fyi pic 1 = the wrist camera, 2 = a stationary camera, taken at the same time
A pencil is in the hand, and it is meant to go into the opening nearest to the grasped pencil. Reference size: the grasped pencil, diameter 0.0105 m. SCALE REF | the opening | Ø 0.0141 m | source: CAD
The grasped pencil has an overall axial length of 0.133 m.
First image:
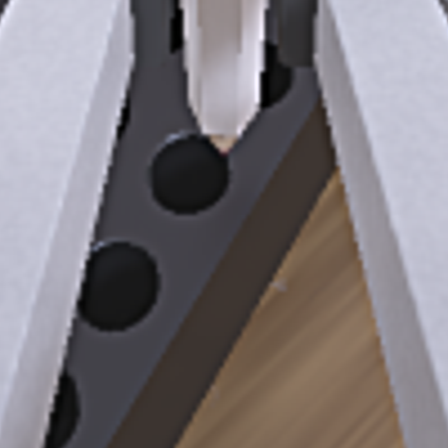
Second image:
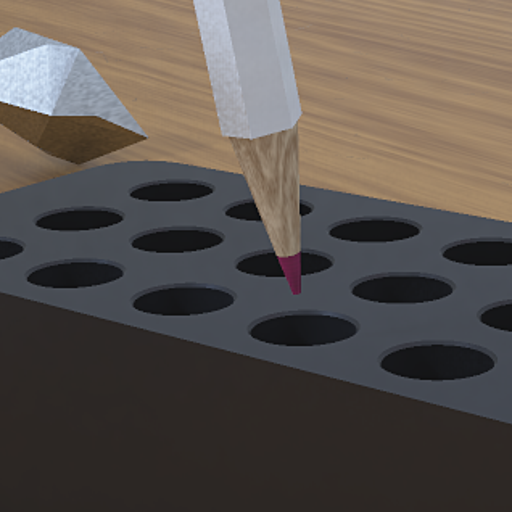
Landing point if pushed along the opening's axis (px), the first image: [228, 169]
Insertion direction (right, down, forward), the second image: [0.03, 0.97, 0.23]
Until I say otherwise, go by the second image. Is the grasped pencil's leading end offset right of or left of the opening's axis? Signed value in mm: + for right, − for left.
-1
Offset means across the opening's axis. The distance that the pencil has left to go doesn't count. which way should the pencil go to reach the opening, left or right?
right
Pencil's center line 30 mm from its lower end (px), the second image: [251, 71]
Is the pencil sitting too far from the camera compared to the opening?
No
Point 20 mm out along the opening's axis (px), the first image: [172, 118]
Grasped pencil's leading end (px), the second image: [296, 293]
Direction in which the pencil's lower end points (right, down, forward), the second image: [0.19, 0.93, 0.31]
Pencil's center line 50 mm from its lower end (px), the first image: [223, 37]
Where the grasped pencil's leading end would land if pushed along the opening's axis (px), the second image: [298, 344]
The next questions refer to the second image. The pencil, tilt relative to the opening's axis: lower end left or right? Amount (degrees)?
Right, 9°
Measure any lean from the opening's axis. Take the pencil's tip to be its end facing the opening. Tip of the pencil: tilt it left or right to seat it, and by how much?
Left by 9°
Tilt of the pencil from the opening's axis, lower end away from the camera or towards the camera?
Away
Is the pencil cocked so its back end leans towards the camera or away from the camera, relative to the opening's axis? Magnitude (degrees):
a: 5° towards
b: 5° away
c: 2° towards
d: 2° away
a
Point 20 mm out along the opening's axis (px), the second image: [299, 181]
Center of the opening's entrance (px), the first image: [188, 172]
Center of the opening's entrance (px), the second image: [303, 327]
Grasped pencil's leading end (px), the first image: [223, 151]
